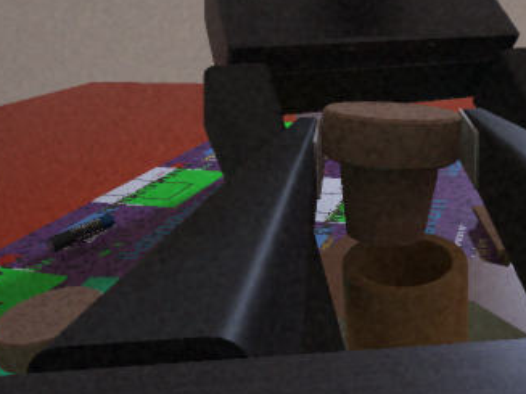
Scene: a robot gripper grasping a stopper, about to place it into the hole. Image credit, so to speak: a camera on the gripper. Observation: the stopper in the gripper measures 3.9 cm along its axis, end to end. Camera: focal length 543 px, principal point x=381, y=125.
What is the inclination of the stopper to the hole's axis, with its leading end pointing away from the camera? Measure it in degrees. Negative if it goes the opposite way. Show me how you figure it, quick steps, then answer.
If it were straight, the stopper would be seen about 63° from end-on
It's seen about 70° from end-on
Its top leans 70 - 63 = 7° further from the camera, so its leading end points nearer to the camera
Answer: -7

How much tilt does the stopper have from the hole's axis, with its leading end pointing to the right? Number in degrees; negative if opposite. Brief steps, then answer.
Leading end at x=385, y=232
30 mm back along its center line: x=390, y=138
If it were straight, that would be at x=381, y=141
The difference has a component of 9.5 px to the right
At about 3.29 px/mm, that's 9.5 / 3.29 = 2.9 mm
Its top leans asin(2.9 / 30) = 6° that way, so its leading end points to the left
Answer: -6

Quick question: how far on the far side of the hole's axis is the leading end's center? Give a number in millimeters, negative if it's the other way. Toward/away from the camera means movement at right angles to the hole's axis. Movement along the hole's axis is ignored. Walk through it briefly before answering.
Leading end at x=385, y=232, hole at x=404, y=260
Gap along the axis ≈ 9.7 mm
Pushed straight in, it lands at x=386, y=259
Its miss has a component of 1.1 px further from the camera
Scale that way ≈ 1.59 px/mm
Offset = 1.1 / 1.59 = 0.7 mm
Answer: +0.7

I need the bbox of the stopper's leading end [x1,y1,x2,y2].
[346, 219, 423, 246]

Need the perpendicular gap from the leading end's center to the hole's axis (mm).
5.7 mm
